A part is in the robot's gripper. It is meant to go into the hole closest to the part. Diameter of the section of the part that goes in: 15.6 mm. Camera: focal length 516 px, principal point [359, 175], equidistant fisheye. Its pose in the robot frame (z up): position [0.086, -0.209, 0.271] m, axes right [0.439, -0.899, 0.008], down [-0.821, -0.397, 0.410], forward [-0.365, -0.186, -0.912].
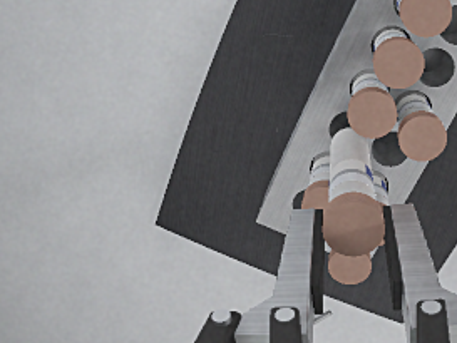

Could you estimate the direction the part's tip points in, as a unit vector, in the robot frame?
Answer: [-0.01, 0.03, -1.00]
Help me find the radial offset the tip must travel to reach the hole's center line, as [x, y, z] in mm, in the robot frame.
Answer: [-0.9, 0.3, 0.0]
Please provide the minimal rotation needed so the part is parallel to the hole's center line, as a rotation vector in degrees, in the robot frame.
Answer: [-2, -1, 0]
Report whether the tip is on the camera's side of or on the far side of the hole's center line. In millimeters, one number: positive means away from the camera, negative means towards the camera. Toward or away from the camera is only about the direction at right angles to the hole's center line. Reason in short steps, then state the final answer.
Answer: Tip at [349, 144], hole at [348, 129]
Gap along the axis ≈ 21.0 mm
Pushed straight in, it lands at [350, 128]
Its miss has a component of 1.4 px towards the camera
Scale that way ≈ 2.05 px/mm
Offset = 1.4 / 2.05 = 0.7 mm
So: -0.7
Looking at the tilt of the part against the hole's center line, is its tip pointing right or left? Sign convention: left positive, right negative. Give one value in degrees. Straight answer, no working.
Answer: 2
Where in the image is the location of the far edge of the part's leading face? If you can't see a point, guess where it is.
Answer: [349, 160]
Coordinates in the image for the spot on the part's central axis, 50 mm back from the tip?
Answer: [352, 198]
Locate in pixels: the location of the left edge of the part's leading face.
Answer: [332, 144]
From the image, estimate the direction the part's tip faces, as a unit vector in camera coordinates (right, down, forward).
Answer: [-0.04, -0.41, 0.91]
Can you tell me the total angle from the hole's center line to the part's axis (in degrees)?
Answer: 2°
